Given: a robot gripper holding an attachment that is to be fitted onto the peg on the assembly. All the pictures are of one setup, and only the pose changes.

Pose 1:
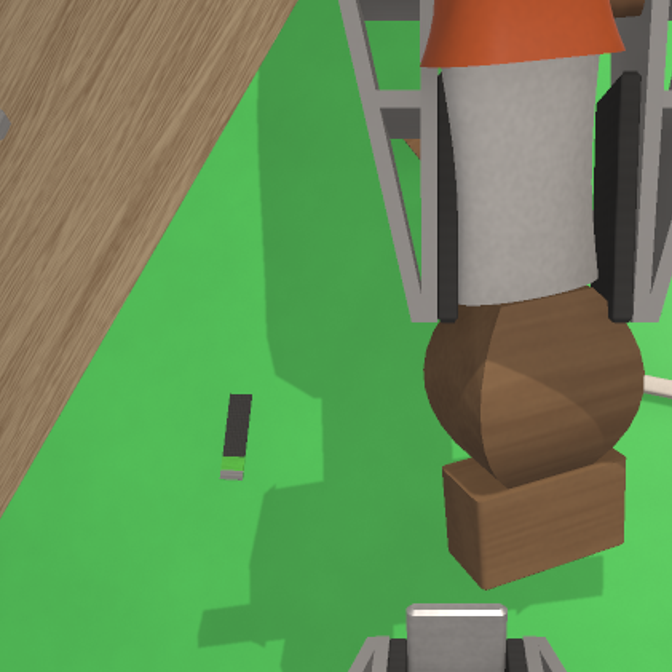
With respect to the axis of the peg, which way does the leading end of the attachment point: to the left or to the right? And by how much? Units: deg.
right, 4°

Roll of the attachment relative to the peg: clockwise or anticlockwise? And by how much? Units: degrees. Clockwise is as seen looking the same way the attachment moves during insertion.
anticlockwise, 25°

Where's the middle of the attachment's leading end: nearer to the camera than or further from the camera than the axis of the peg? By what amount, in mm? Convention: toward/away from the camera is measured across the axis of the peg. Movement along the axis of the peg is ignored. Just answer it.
further, 10.4 mm

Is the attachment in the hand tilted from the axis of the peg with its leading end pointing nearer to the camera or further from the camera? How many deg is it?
nearer, 3°

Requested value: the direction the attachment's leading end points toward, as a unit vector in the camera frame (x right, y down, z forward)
[0.07, 0.90, 0.43]

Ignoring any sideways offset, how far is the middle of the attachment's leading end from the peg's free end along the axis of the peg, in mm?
1.6 mm

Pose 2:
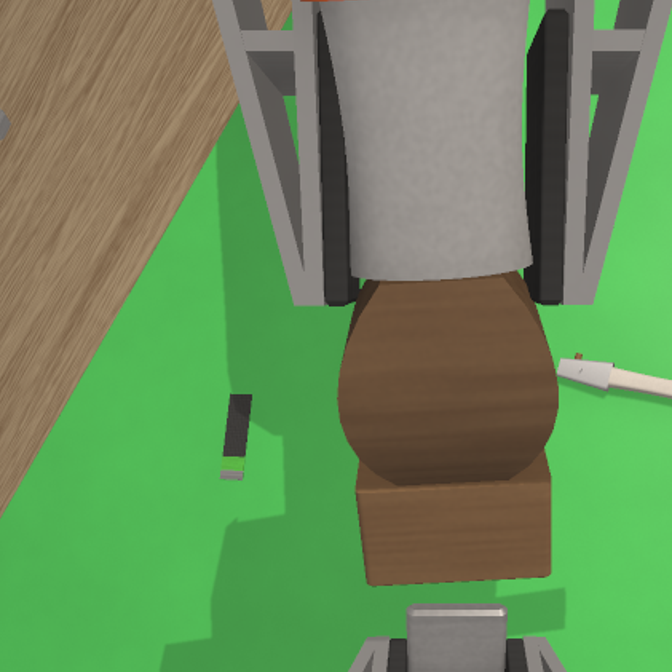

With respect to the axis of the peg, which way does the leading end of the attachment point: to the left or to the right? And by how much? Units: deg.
right, 3°

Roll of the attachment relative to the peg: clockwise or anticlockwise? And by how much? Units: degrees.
anticlockwise, 1°

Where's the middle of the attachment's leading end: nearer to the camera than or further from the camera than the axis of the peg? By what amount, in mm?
0.0 mm

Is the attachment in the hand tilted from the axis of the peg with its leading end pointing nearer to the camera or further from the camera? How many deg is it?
0°

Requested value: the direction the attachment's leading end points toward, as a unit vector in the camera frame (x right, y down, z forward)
[0.06, 0.87, 0.48]

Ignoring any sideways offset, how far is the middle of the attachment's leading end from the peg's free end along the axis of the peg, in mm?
7.6 mm

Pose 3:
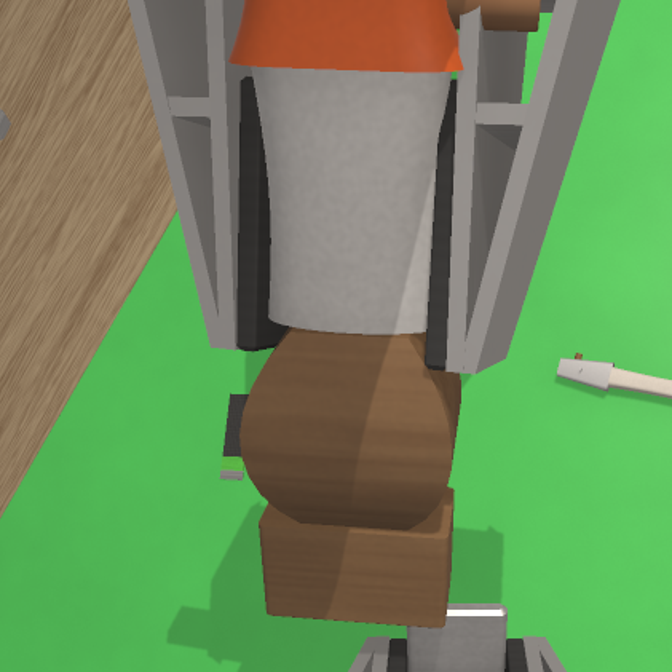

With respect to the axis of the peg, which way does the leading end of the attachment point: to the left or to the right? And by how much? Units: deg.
left, 2°

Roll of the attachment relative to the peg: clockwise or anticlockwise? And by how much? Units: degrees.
clockwise, 5°

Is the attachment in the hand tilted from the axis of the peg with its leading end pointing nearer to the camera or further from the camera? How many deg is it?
nearer, 1°

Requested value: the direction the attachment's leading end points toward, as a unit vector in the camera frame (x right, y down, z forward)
[-0.03, 0.88, 0.47]

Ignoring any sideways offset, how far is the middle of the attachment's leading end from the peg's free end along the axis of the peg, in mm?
2.1 mm

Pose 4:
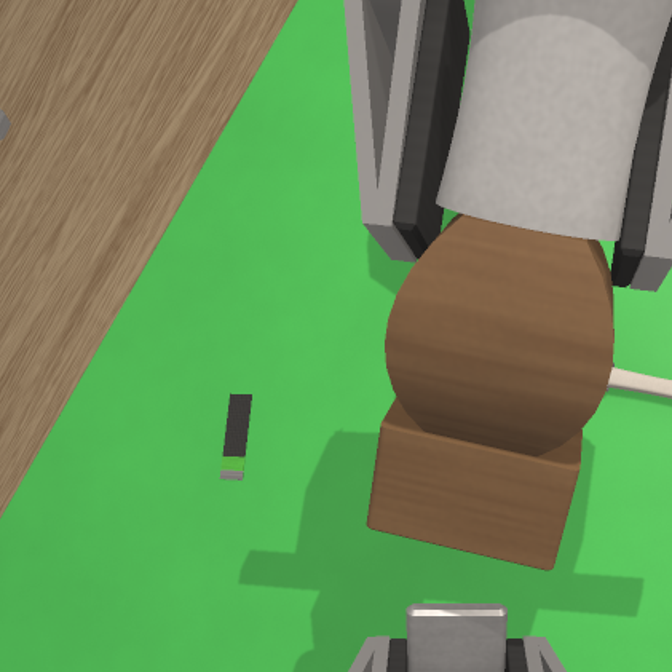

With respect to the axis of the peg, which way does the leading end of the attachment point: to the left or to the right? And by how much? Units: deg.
left, 9°

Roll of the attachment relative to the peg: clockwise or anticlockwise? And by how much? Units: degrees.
clockwise, 10°

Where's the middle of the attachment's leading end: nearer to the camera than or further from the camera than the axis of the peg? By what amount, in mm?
nearer, 1.3 mm

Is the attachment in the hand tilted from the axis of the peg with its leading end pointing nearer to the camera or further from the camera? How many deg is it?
nearer, 2°

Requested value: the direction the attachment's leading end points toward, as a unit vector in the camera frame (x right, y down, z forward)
[-0.16, 0.88, 0.44]

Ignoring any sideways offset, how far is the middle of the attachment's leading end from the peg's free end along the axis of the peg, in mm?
12.6 mm

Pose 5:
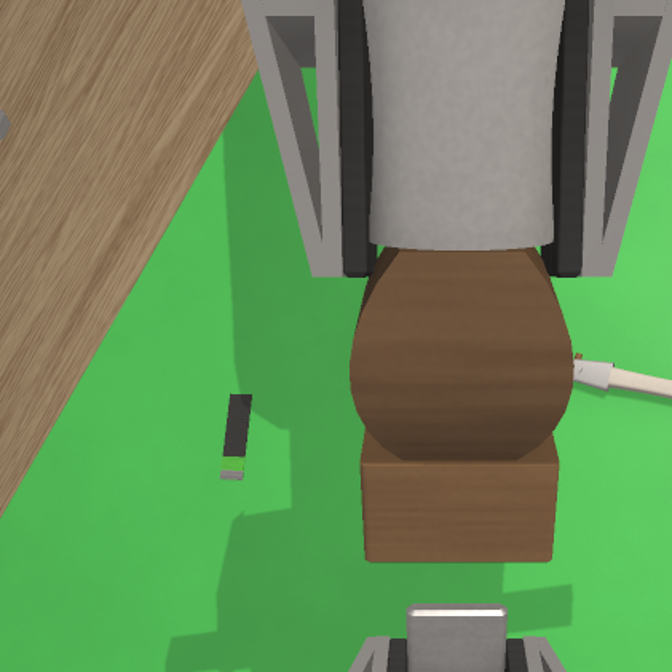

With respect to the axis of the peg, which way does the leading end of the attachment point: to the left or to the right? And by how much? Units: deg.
0°

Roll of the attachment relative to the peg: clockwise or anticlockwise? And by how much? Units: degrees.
0°

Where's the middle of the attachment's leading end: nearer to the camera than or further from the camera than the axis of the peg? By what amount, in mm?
0.0 mm

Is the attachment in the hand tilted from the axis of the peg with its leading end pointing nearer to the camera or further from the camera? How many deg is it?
0°

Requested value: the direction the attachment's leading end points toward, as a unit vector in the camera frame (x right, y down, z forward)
[0.00, 0.88, 0.48]

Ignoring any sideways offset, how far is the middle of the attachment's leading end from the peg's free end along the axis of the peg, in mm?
10.2 mm

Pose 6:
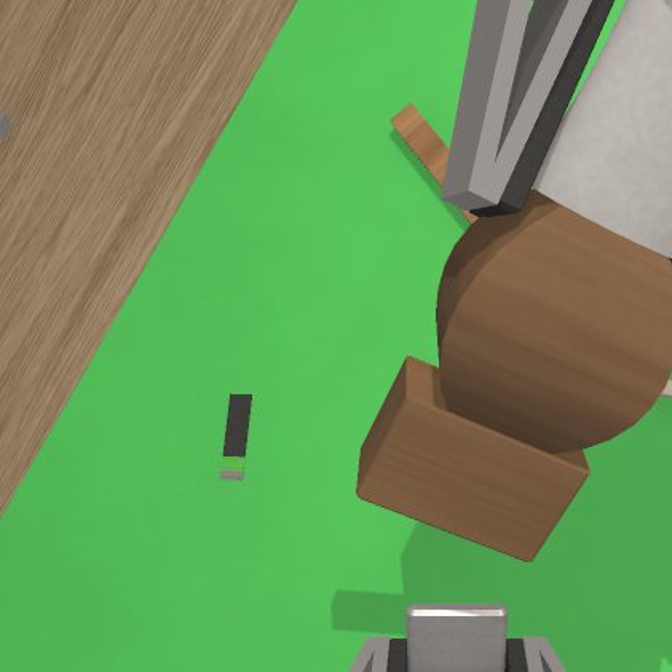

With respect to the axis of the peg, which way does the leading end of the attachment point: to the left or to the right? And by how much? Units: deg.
left, 26°

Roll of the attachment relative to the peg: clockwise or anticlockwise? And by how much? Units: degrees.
anticlockwise, 2°

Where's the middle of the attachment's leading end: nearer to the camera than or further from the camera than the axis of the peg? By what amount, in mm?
nearer, 2.0 mm

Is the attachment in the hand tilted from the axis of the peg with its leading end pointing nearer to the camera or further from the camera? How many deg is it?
nearer, 1°

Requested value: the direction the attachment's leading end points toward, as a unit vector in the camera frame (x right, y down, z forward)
[-0.44, 0.79, 0.42]

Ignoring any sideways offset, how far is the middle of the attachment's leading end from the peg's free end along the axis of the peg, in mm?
15.8 mm

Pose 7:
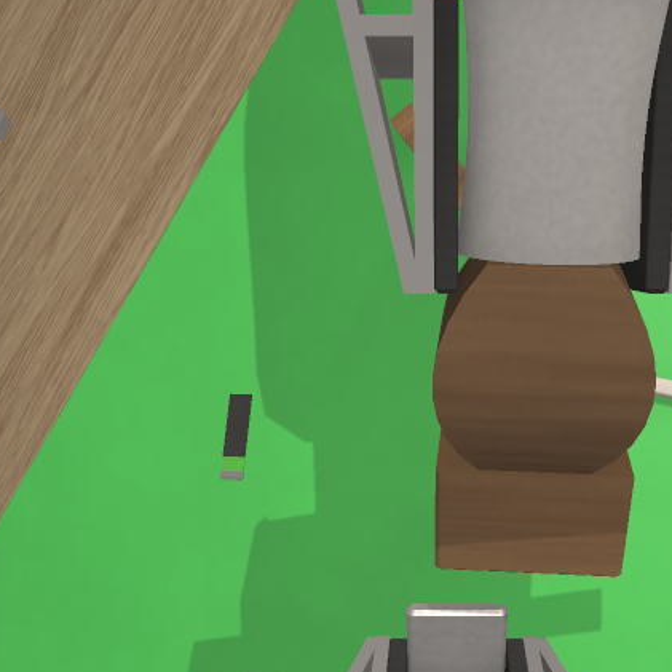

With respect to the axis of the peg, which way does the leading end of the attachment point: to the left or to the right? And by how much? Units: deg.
left, 1°

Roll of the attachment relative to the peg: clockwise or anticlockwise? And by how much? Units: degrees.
clockwise, 3°

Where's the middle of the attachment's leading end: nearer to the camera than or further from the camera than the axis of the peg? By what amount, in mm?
further, 0.6 mm

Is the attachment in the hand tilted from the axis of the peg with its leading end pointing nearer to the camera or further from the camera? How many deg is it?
0°

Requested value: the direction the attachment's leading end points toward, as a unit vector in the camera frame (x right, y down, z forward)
[-0.01, 0.88, 0.47]

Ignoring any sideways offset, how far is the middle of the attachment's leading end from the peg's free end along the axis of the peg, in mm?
8.8 mm

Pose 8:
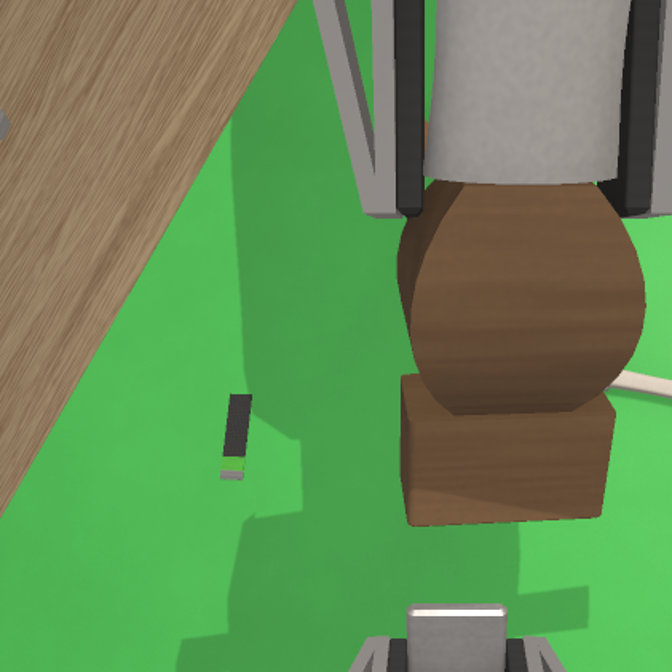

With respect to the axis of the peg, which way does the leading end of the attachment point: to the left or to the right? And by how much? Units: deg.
left, 2°

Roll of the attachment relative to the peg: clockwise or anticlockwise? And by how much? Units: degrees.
anticlockwise, 7°

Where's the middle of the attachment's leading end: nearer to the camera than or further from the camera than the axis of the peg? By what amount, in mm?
nearer, 1.5 mm

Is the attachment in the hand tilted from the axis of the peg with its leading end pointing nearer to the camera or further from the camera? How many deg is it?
further, 1°

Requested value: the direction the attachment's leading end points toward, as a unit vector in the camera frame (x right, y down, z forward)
[-0.03, 0.87, 0.50]

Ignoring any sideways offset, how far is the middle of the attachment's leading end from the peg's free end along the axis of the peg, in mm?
16.8 mm
